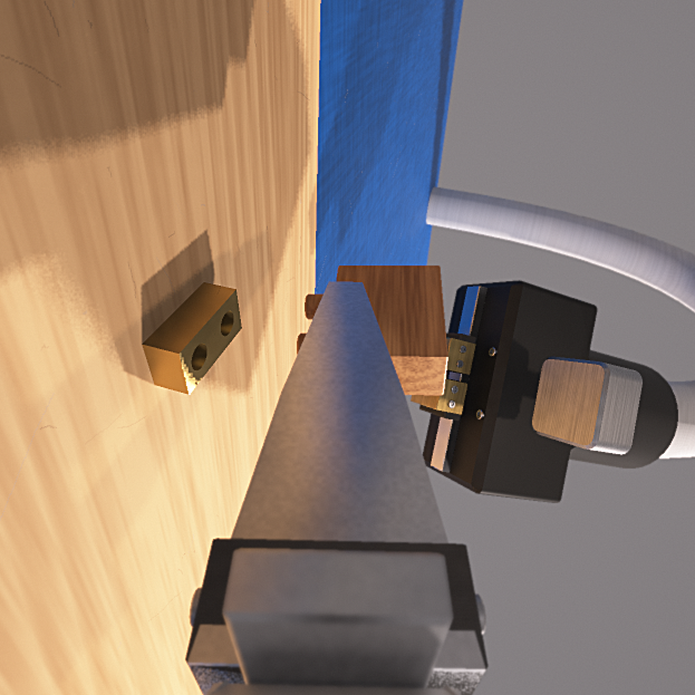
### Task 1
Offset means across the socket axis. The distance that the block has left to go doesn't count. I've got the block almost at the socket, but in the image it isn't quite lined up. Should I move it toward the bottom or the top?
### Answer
bottom

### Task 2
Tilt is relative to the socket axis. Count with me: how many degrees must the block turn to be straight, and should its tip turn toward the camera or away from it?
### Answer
7 degrees, away from the camera.

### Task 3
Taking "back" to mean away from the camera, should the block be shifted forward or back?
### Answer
forward

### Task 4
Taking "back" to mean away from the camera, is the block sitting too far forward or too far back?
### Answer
too far back

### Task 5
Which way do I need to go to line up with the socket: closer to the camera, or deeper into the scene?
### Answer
Closer to the camera.

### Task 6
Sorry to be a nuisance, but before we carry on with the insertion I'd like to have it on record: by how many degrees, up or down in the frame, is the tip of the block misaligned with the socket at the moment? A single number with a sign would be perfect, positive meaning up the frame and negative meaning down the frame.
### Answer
-12°
